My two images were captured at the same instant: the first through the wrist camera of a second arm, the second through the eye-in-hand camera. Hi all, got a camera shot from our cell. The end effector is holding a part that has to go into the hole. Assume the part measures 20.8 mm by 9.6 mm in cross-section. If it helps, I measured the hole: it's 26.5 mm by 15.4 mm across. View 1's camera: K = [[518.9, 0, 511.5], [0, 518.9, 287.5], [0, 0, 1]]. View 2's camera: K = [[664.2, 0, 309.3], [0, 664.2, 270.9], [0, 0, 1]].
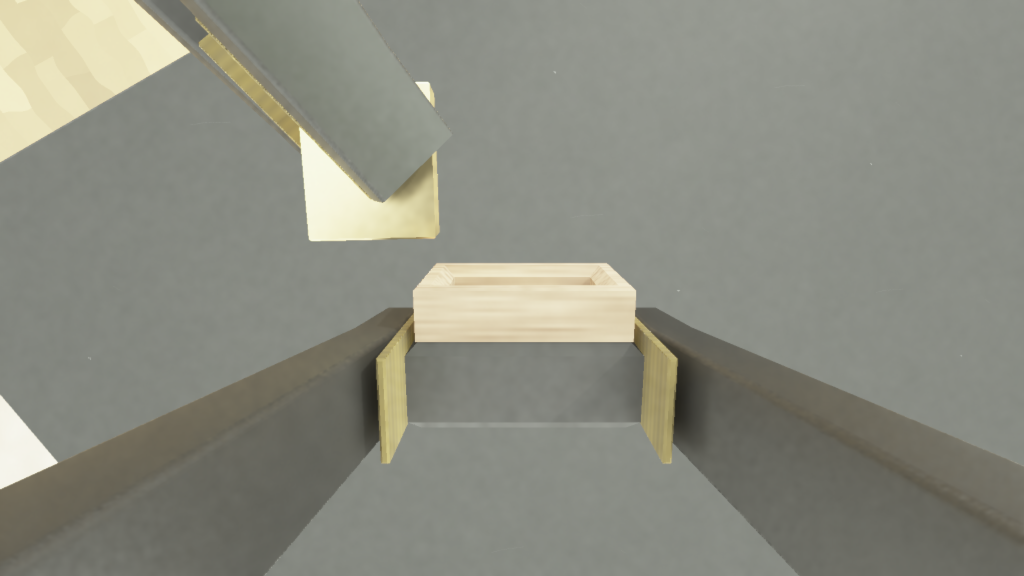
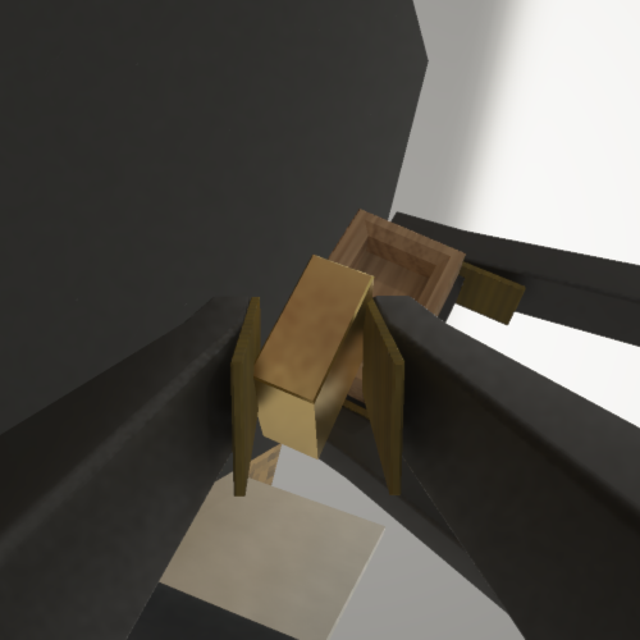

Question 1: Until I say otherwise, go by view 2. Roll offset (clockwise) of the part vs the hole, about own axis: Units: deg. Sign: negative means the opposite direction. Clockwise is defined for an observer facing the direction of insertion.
-4

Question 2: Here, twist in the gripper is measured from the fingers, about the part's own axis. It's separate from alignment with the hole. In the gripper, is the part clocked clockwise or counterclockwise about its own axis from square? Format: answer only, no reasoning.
clockwise

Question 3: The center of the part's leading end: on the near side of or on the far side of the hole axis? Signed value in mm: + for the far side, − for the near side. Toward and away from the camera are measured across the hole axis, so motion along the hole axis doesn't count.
-24.1

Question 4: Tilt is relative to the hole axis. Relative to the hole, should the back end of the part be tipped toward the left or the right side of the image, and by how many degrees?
Toward the right side, 2 degrees

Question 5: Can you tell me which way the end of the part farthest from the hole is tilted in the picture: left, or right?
Left
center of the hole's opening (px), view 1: [523, 274]
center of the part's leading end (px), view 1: [378, 237]
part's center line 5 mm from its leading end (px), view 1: [376, 208]
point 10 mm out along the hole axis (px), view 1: [523, 218]
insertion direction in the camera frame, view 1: [0.00, 0.98, 0.21]
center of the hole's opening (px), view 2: [374, 294]
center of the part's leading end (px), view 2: [316, 392]
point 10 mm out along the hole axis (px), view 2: [379, 267]
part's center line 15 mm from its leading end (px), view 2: [314, 354]
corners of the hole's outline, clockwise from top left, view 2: [368, 230], [438, 259], [381, 367], [307, 331]
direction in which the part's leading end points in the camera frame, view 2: [0.03, 0.53, 0.85]
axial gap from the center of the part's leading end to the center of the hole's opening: 6.8 mm
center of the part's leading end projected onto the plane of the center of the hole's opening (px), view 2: [316, 406]
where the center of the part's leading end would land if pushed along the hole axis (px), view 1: [380, 275]

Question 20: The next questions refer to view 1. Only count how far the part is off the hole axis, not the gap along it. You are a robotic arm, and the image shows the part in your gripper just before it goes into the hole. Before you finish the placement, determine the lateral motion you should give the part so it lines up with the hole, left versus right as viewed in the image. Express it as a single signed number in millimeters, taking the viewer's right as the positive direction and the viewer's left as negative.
+25.4 mm

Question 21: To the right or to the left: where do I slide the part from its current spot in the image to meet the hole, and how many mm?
To the right, 25.4 mm
